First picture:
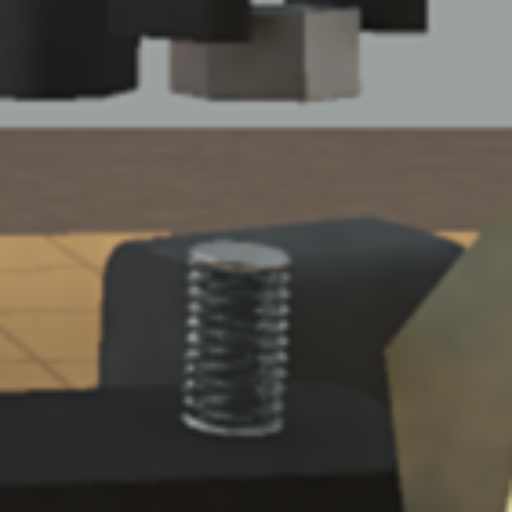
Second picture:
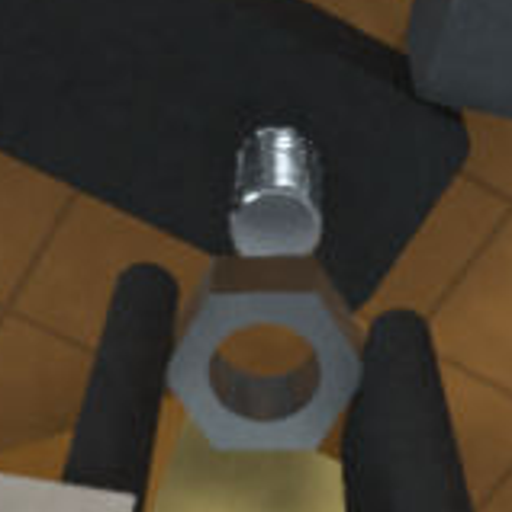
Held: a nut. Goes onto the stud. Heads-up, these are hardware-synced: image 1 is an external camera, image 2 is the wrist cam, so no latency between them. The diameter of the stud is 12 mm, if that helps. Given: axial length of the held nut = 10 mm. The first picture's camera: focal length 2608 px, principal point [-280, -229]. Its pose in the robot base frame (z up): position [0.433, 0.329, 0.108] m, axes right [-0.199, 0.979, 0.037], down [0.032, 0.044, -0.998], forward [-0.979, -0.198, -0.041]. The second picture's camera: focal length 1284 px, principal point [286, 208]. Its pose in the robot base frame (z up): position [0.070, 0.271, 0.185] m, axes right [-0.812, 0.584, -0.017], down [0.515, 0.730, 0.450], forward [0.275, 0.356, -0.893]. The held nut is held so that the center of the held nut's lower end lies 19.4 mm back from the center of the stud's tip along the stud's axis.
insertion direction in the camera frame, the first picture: [-0.04, 1.00, 0.04]

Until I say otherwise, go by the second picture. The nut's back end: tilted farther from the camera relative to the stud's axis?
no
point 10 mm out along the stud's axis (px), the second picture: [272, 268]
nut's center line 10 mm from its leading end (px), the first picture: [262, 9]
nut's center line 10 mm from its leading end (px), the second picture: [264, 372]

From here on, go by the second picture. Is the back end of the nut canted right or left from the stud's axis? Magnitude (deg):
right, 1 degree
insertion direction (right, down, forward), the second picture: [0.02, -0.45, 0.89]
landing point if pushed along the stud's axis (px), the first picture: [256, 257]
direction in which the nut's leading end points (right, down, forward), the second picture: [-0.01, -0.37, 0.93]
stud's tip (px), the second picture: [274, 230]
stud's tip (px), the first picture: [239, 252]
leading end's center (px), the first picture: [263, 94]
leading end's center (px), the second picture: [265, 330]

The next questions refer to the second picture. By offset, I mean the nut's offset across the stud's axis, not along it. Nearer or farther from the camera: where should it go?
nearer

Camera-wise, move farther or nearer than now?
Nearer
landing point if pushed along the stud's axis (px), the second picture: [270, 249]
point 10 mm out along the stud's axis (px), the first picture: [243, 169]
